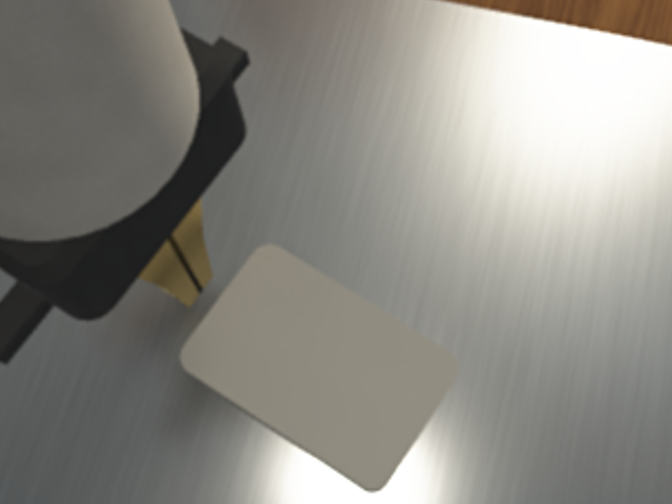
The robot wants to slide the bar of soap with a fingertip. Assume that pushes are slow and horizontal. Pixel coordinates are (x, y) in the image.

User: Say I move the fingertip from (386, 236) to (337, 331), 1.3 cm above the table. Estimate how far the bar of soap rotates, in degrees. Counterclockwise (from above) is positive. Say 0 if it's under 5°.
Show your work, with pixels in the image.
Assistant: In the image, it goes mostly down.
The center of mass is at (321, 369).
The push's line passes through the center of mass.
Pushing down, through the center of mass, slides it with almost no turn.
Answer: 0
